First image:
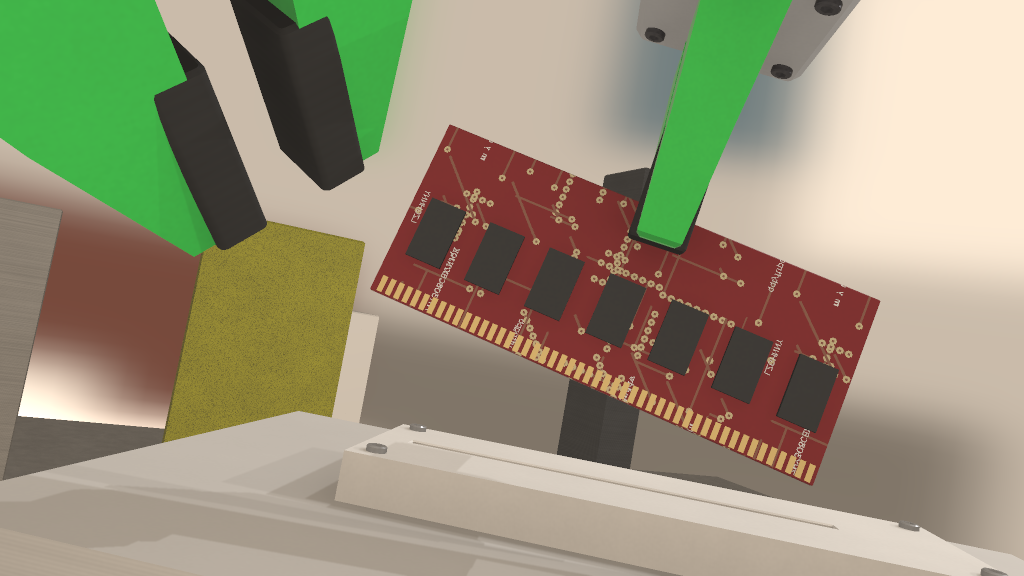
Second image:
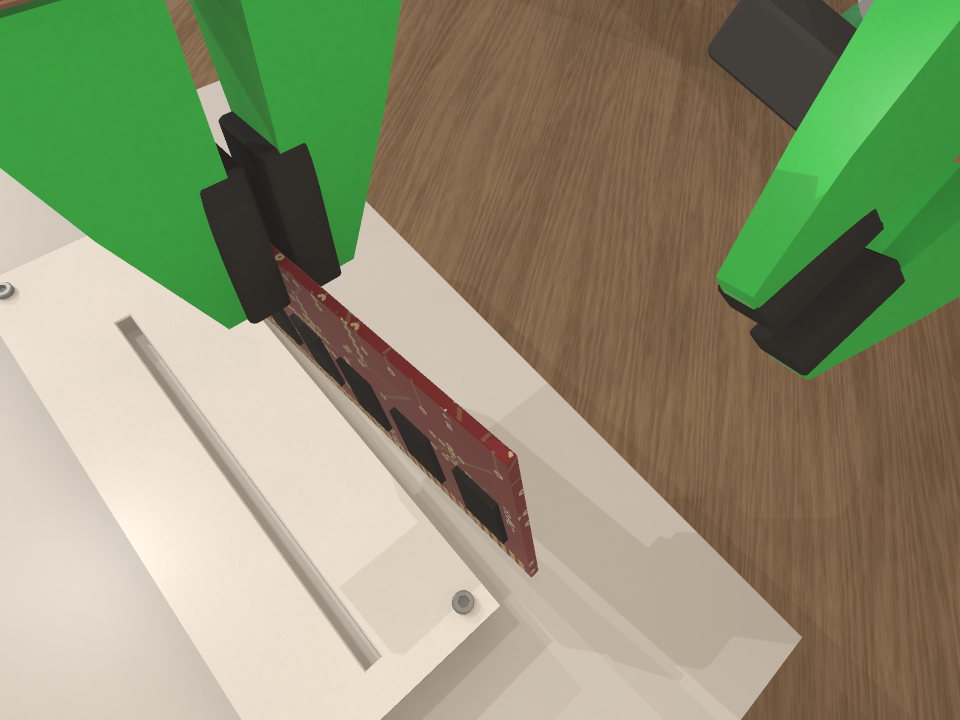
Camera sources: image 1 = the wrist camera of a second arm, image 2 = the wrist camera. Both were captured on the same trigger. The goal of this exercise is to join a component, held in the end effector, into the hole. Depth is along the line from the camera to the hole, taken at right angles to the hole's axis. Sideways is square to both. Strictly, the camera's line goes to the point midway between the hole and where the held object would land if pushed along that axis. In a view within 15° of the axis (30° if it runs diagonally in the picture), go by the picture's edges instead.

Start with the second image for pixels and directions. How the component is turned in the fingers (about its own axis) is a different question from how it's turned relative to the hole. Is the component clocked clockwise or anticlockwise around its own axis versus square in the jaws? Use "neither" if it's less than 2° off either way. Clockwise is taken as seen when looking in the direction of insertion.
neither
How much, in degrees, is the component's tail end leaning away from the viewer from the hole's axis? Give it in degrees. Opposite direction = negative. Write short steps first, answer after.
Leading end at (353, 397)
30 mm back along its center line: (297, 298)
If it were straight, that would be at (340, 312)
The difference has a component of 31.0 px away from the viewer
At about 5.28 px/mm, that's 31.0 / 5.28 = 5.9 mm
Its tail end leans asin(5.9 / 30) = 11° that way, so its leading end points toward the viewer
Answer: 11
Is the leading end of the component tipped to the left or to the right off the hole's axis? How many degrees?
right, 10°
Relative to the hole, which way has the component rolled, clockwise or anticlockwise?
anticlockwise
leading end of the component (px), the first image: (582, 384)
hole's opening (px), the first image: (615, 482)
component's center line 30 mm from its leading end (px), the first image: (637, 255)
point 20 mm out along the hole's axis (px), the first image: (629, 399)
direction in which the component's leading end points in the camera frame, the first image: [-0.41, 0.90, -0.15]
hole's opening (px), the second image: (233, 471)
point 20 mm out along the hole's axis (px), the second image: (209, 436)
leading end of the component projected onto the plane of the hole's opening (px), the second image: (360, 441)
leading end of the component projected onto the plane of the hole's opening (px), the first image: (563, 494)
